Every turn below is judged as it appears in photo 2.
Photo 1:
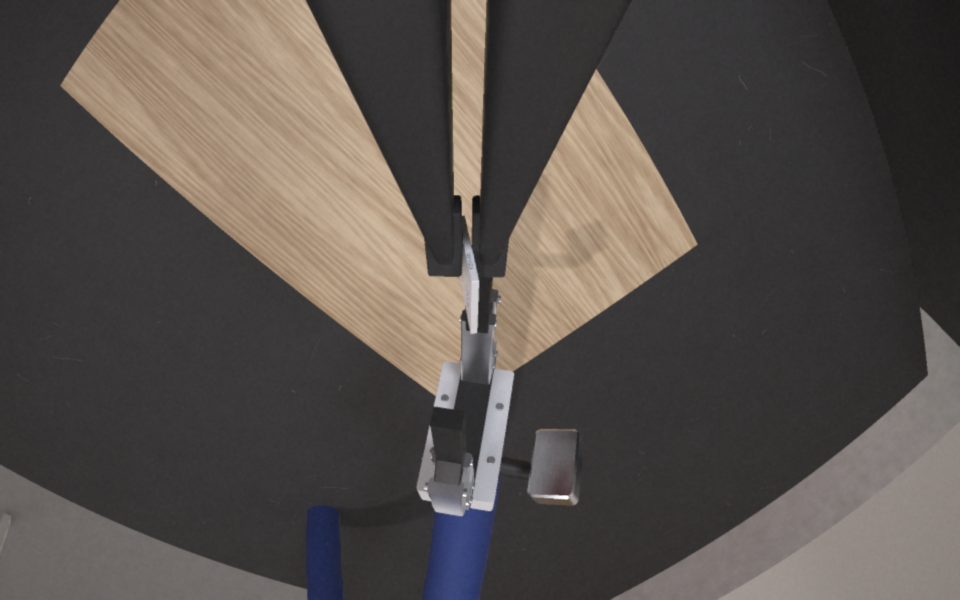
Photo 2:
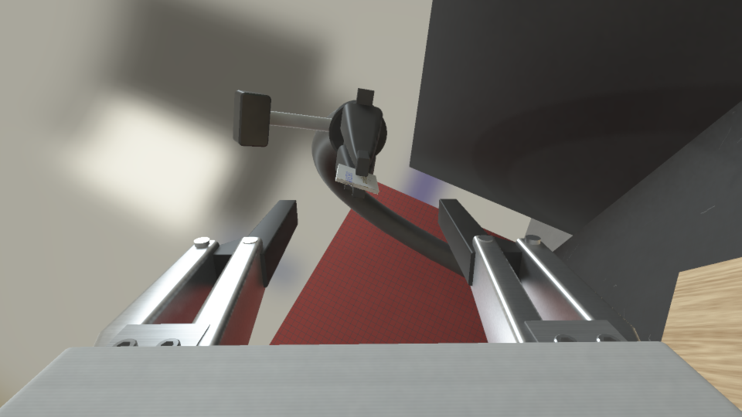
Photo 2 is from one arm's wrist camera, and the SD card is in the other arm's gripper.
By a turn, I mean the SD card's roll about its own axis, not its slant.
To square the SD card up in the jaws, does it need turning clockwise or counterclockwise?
counterclockwise
